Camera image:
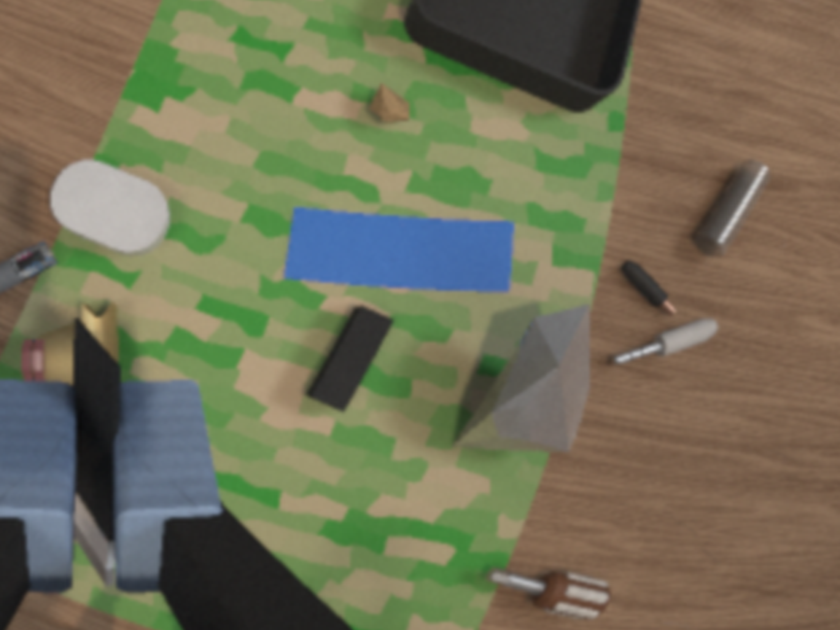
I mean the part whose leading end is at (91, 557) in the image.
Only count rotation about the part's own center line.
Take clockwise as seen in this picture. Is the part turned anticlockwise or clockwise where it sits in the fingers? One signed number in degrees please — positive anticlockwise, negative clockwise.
23
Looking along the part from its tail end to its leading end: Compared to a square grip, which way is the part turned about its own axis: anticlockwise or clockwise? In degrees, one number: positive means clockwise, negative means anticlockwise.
-23
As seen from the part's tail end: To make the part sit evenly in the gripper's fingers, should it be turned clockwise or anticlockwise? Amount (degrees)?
clockwise, 23 degrees
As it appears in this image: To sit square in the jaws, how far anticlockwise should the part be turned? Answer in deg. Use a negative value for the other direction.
-23
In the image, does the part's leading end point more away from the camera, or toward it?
away
